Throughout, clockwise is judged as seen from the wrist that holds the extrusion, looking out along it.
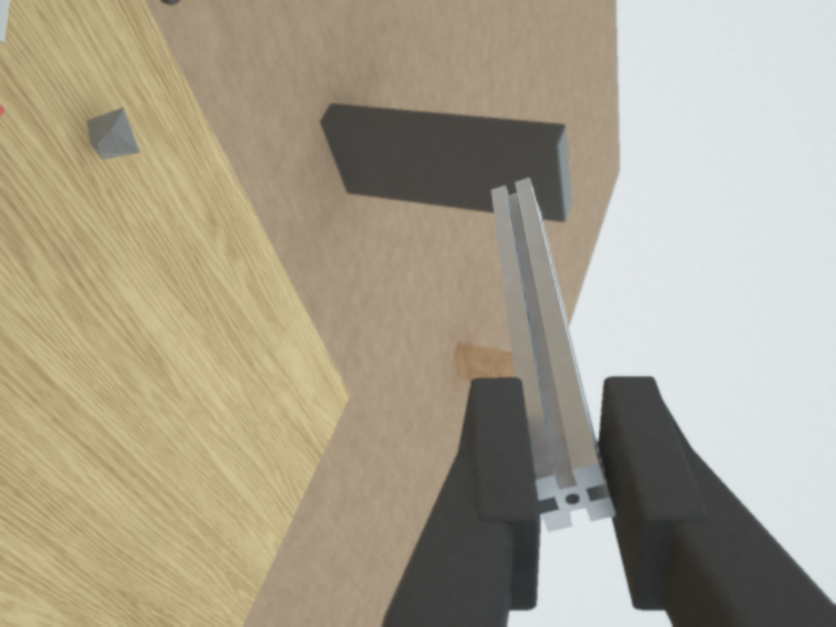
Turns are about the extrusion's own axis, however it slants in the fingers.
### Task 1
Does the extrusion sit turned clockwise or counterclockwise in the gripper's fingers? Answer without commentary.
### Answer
counterclockwise

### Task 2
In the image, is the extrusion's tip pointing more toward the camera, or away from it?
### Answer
away
